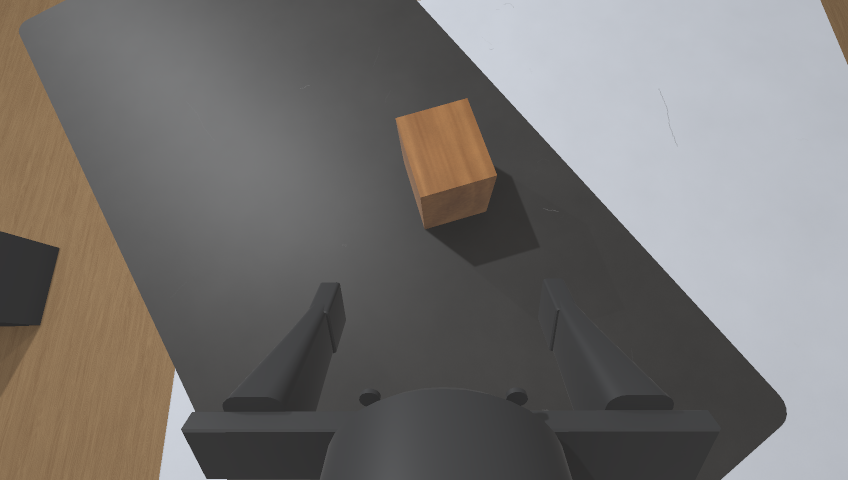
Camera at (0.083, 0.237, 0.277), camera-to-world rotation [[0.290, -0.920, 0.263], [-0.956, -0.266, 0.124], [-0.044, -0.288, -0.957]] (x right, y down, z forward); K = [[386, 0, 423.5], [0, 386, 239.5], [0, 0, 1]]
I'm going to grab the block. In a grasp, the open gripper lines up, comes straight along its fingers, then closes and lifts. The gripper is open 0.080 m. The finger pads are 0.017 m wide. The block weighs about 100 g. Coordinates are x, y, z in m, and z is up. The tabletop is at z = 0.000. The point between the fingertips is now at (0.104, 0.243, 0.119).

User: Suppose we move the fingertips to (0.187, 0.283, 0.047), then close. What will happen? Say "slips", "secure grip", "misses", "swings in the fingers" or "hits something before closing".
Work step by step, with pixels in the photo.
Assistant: Open fingertips: (357, 177) and (479, 174)
Their height above the table: 0.047 m
Way in: a finger hits the block at (483, 178).
Answer: hits something before closing

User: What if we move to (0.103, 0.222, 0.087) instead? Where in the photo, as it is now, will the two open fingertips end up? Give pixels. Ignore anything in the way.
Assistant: (400, 325) and (568, 323)

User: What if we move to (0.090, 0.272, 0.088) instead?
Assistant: (293, 319) and (458, 317)

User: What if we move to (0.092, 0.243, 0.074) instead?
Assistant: (357, 335) and (513, 333)

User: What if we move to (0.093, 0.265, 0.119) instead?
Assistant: (285, 312) and (481, 310)

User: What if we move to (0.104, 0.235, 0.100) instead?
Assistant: (369, 312) and (547, 309)

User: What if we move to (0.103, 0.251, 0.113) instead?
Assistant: (330, 299) and (519, 296)

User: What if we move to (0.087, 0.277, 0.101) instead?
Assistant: (272, 320) and (448, 318)

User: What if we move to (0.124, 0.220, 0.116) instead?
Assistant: (412, 273) and (603, 269)
